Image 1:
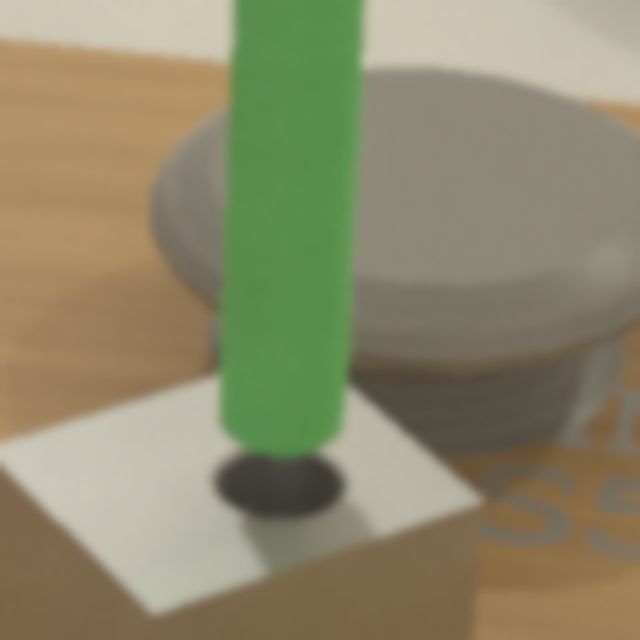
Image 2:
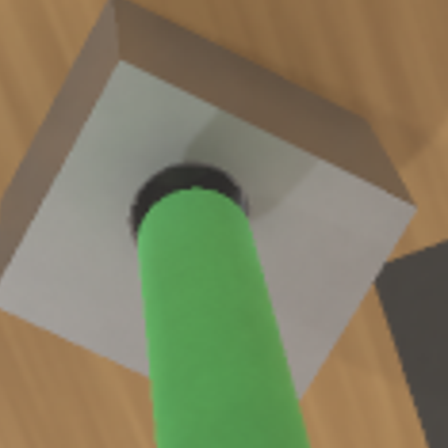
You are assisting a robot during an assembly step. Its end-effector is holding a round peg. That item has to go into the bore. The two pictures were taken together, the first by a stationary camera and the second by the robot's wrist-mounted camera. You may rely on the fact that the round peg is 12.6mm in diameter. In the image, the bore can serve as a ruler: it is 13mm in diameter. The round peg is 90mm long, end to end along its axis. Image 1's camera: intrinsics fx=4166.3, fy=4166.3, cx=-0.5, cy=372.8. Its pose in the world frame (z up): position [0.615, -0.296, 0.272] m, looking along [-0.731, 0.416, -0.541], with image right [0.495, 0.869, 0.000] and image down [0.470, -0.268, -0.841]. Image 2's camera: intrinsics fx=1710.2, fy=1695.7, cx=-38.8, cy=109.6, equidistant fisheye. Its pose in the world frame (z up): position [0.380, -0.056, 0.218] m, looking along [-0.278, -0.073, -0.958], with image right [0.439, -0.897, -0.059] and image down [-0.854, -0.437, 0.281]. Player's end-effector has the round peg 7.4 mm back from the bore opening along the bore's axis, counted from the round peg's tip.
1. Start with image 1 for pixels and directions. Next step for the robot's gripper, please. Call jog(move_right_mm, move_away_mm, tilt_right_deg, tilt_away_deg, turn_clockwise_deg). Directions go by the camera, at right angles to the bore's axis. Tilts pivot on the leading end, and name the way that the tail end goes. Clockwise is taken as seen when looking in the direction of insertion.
jog(0.0, 0.0, 0, 0, 0)
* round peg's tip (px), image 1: [281, 420]
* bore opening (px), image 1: [279, 481]
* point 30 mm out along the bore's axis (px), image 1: [290, 225]
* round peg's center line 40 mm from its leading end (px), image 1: [296, 67]
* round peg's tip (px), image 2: [194, 242]
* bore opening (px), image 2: [190, 219]
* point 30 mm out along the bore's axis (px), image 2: [210, 324]
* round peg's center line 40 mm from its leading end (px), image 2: [224, 403]
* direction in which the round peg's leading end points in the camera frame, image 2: [0.06, -0.28, 0.96]
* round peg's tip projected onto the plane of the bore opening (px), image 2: [190, 219]
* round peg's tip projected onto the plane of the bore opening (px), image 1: [278, 481]
